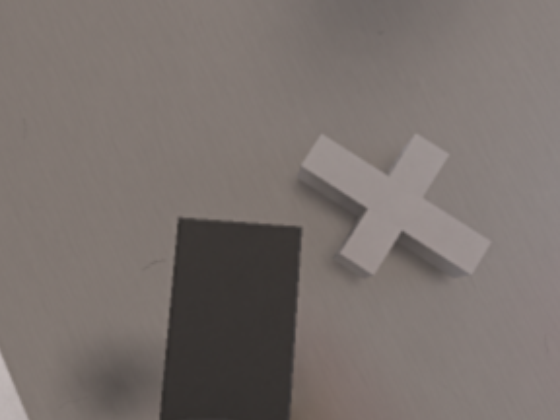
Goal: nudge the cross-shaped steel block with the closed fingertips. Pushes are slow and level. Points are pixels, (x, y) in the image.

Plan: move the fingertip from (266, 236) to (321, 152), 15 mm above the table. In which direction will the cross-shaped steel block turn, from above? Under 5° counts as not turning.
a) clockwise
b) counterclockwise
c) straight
a
